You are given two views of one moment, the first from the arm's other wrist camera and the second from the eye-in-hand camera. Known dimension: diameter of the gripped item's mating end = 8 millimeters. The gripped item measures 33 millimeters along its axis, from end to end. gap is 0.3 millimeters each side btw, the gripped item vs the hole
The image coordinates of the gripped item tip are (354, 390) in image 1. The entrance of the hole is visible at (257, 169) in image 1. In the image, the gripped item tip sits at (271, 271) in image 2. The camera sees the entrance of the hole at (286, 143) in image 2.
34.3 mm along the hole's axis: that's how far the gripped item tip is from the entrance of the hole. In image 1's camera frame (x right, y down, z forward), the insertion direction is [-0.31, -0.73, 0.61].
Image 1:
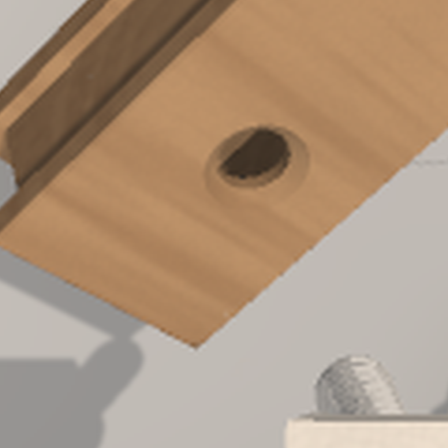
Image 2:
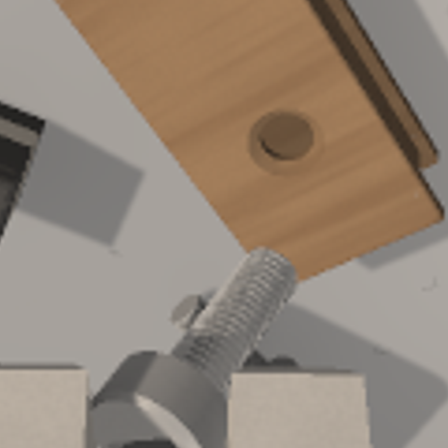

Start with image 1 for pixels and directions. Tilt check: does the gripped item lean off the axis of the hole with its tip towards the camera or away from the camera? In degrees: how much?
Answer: 21.0° away

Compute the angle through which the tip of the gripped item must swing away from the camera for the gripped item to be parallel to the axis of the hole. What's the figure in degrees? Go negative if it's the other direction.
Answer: -21.0

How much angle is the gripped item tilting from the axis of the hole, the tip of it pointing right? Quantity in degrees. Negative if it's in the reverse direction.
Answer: 1.0

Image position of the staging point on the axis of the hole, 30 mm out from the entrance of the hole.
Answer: (329, 361)

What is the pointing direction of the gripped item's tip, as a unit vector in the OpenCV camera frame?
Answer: [-0.20, -0.48, 0.86]

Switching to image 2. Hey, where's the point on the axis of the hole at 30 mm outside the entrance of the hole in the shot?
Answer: (272, 259)

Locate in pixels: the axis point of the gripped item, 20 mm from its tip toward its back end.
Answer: (198, 370)

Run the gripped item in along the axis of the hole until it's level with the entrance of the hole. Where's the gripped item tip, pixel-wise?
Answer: (287, 136)

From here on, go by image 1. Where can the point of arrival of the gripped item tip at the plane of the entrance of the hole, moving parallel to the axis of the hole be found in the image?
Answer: (268, 167)
